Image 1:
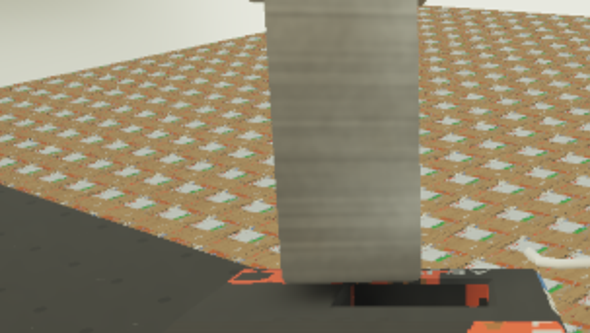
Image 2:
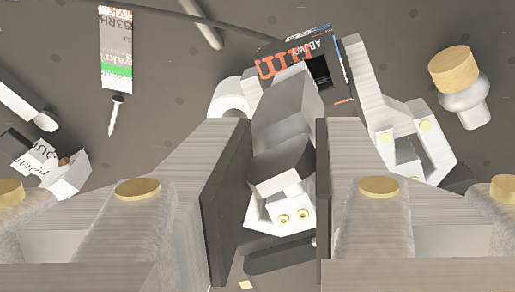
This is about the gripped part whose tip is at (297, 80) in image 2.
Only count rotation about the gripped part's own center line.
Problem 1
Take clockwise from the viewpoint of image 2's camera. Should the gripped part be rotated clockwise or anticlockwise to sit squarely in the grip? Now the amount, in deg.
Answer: 26° clockwise
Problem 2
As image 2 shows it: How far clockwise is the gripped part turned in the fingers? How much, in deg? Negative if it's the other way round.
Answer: -26
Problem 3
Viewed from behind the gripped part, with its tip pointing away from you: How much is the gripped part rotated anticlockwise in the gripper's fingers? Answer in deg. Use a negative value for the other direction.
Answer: +26
